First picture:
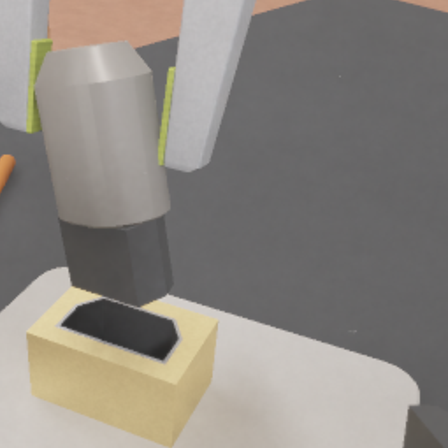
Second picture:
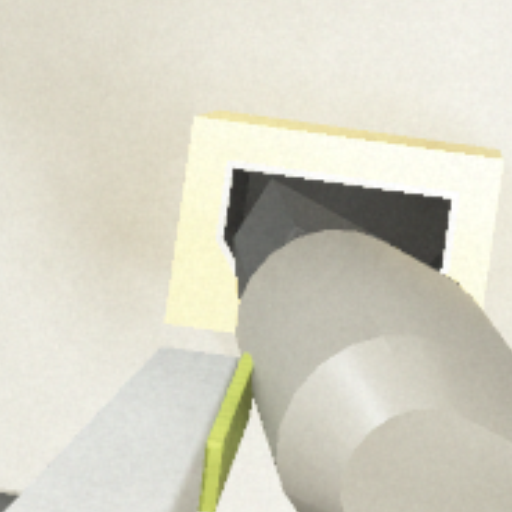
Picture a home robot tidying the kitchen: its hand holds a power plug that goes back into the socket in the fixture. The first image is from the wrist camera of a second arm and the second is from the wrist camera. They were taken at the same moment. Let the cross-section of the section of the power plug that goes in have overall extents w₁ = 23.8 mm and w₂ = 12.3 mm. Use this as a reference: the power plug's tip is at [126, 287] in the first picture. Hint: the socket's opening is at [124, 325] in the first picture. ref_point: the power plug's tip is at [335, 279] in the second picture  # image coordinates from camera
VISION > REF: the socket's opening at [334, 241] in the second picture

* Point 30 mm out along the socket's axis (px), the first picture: [126, 203]
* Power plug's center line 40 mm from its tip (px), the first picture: [94, 95]
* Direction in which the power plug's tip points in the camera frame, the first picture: [0.14, 0.93, 0.33]
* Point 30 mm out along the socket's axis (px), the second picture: [309, 280]
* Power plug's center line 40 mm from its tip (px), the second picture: [421, 445]
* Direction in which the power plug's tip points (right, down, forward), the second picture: [-0.28, -0.21, 0.94]
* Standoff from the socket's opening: 8 mm
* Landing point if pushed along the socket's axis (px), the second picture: [340, 269]
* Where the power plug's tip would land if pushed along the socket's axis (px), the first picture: [126, 316]
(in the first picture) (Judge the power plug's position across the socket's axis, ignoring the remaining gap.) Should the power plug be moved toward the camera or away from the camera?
toward the camera
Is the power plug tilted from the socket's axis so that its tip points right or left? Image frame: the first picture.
Right
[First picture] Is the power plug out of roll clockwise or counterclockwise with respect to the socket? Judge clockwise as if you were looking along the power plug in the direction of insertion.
Clockwise
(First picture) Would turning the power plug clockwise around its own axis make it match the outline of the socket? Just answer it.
No
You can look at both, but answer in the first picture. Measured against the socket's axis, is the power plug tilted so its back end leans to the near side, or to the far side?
Far side
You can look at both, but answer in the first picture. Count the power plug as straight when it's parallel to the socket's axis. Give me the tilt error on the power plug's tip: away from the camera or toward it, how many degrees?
Toward the camera, 16°
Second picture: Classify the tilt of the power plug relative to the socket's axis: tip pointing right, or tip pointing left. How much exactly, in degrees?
Left, 15°
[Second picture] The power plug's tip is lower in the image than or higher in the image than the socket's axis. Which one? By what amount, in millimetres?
Lower, 3 mm
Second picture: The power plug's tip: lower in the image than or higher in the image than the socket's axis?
Lower
